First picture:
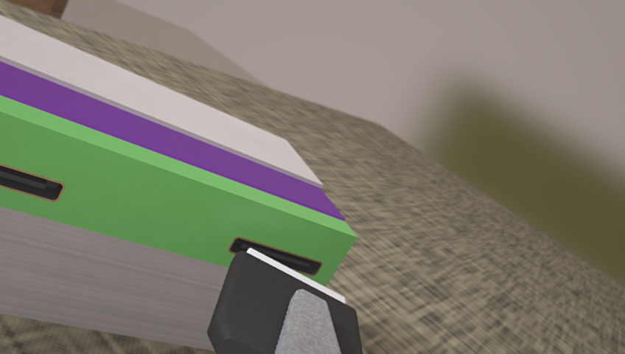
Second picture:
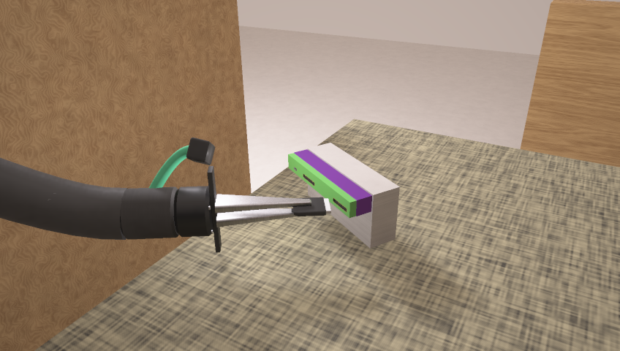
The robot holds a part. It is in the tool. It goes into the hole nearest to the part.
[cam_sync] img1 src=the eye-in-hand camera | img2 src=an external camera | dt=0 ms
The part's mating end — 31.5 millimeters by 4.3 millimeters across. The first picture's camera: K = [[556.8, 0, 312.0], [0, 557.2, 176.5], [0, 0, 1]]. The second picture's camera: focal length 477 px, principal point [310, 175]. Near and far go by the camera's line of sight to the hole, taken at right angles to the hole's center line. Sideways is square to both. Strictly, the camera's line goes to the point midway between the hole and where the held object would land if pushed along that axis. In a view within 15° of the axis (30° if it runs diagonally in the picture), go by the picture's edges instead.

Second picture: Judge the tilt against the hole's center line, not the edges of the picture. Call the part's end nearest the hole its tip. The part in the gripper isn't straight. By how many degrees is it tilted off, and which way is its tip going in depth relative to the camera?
21°, tip toward the camera
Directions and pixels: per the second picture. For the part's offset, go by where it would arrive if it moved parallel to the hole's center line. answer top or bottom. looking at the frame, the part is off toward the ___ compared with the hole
top
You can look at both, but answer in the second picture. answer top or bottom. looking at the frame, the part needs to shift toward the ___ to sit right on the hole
bottom
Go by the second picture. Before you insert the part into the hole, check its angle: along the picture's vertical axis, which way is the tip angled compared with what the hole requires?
Down
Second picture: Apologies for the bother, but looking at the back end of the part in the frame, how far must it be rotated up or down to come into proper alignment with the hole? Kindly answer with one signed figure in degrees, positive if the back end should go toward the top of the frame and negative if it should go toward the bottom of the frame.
-15°
